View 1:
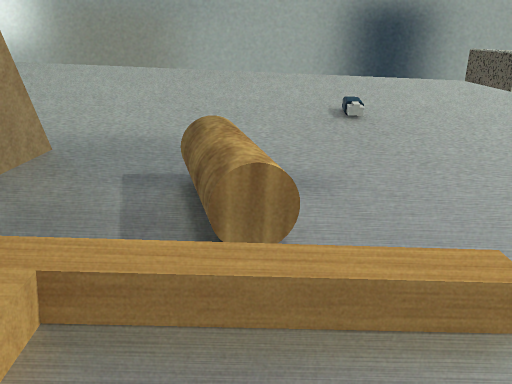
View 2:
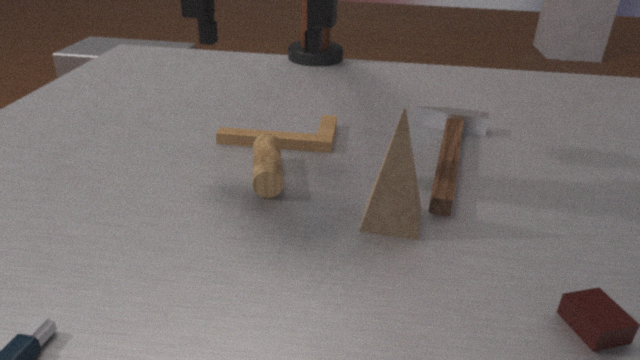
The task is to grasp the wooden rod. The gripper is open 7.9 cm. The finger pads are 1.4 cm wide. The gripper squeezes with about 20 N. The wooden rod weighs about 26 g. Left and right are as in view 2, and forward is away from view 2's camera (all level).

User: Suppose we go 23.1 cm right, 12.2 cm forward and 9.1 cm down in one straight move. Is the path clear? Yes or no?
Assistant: Yes
